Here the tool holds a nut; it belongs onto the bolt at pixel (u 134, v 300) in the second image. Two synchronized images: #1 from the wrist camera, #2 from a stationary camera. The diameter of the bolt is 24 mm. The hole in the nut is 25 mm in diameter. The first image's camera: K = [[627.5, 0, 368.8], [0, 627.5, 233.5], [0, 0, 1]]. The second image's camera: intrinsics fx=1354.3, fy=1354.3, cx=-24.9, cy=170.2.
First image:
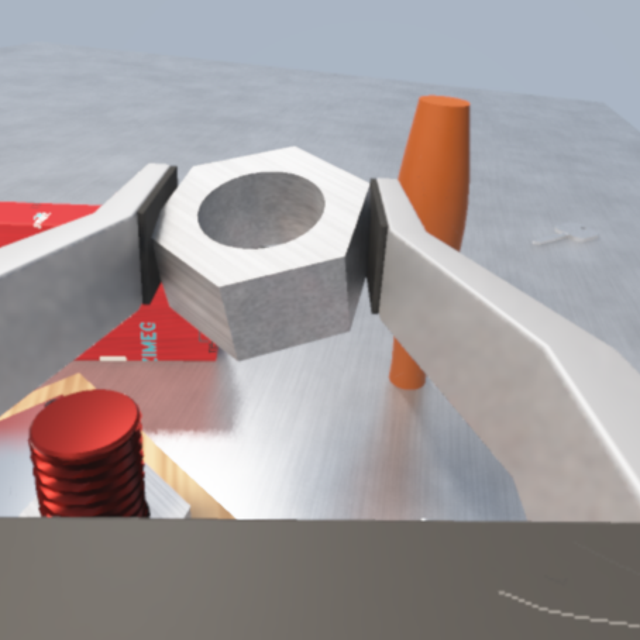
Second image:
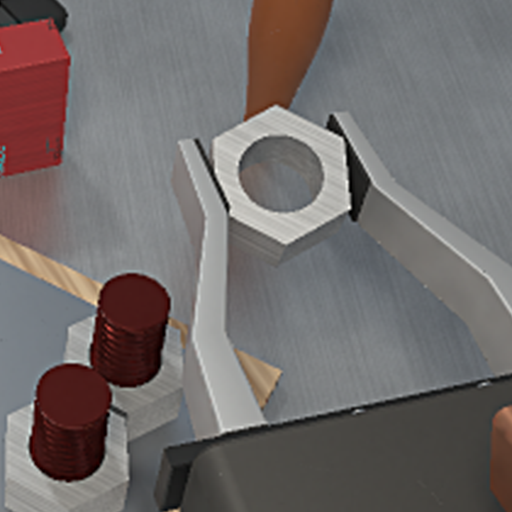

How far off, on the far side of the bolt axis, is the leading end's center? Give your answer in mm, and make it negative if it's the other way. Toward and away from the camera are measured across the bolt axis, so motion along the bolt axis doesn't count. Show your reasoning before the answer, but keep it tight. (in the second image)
The second image: leading end at (270, 199), bolt at (134, 300)
The first image: leading end at (274, 281), bolt at (85, 418)
Let g be the gap along the axis, d the offset away from the second image's camera, and s the offset to the right in the second image
s ≈ 34.2 mm
In the second image it looks 37.8 mm out along the axis: 0.59 g + 0.8 d - 0.05 s = 37.8
In the first image it looks 39.5 mm across the axis (right is positive): 0.78 d + 0.62 s = 39.5
Solving: g = 35.2 mm, d = 23.5 mm
Answer: 23.5
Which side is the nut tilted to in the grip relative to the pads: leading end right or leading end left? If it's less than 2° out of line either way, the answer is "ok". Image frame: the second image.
Right
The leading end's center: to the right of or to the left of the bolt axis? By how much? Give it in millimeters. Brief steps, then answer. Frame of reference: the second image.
Leading end at (270, 199), bolt at (134, 300)
Gap along the axis ≈ 35.3 mm
Pushed straight on, it lands at (251, 268)
Its miss has a component of 107.3 px right
Scale that way ≈ 3.14 px/mm
Offset = 107.3 / 3.14 = 34.2 mm
Answer: Right, 34.2 mm
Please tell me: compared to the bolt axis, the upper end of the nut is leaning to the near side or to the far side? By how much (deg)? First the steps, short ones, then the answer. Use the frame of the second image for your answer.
Leading end at (270, 199)
20 mm back along its center line: (280, 173)
If it were straight, that would be at (282, 155)
The difference has a component of 15.6 px to the near side
At about 2.49 px/mm, that's 15.6 / 2.49 = 6.3 mm
Its upper end leans asin(6.3 / 20) = 18° that way, so its leading end points to the far side
Answer: Near side, 18°
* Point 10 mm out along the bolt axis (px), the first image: (81, 382)
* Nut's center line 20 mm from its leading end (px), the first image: (262, 208)
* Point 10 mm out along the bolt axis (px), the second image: (137, 281)
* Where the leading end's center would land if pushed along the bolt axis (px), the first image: (270, 413)
